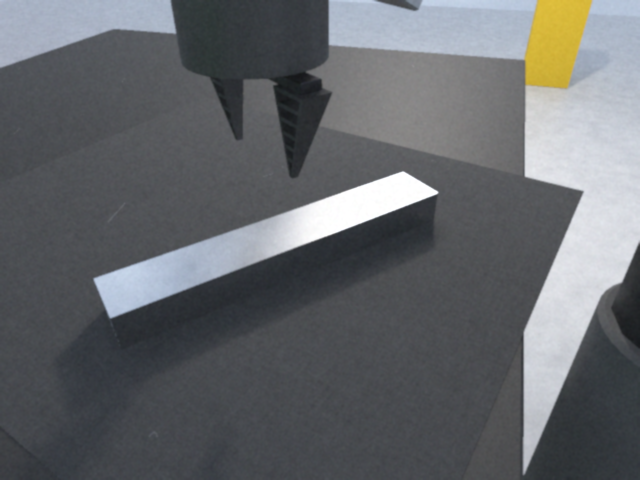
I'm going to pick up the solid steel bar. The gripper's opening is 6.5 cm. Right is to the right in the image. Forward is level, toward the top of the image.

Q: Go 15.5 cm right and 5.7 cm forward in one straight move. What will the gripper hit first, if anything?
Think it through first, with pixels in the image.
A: Path of the gripper's tip: (264, 156) to (482, 120)
Height above the table: 7.2 cm to 7.2 cm
Nothing is in the way.
Answer: Nothing
